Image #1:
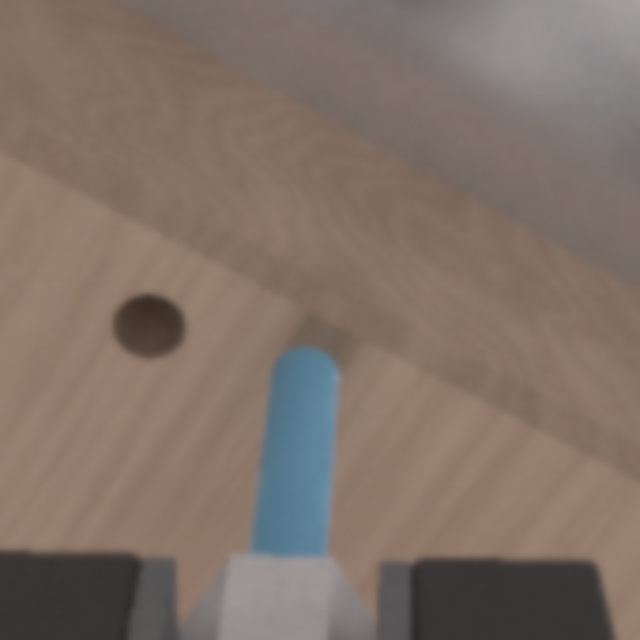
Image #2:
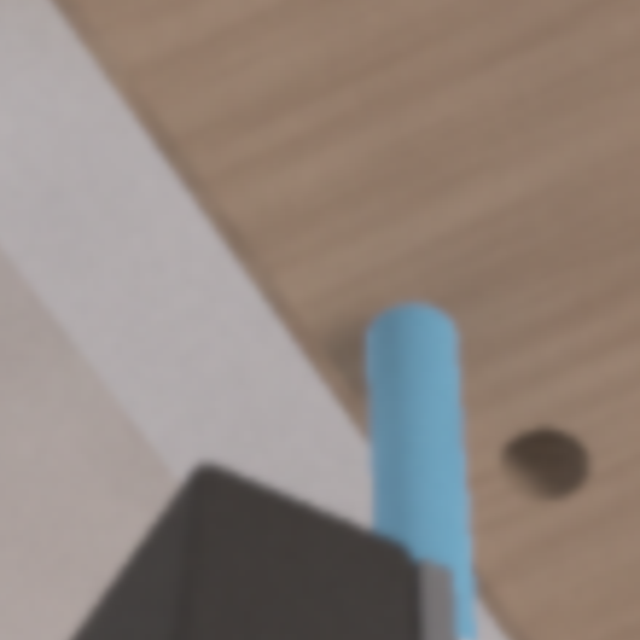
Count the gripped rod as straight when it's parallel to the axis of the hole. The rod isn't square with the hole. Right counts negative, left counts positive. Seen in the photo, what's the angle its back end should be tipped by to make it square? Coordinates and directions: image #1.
-2.2°

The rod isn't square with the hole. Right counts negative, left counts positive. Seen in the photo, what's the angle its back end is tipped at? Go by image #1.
2.2°

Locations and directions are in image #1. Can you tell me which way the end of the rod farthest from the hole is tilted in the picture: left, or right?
Left

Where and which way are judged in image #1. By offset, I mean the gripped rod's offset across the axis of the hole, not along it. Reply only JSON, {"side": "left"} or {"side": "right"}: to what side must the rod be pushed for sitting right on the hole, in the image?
{"side": "left"}

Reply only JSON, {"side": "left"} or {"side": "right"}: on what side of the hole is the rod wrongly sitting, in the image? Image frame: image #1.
{"side": "right"}

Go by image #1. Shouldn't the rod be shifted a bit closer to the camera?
Yes

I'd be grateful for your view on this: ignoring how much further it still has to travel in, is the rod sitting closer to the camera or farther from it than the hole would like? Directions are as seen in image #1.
farther

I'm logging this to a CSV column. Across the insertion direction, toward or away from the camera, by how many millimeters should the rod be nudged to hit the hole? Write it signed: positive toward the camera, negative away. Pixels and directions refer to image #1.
3
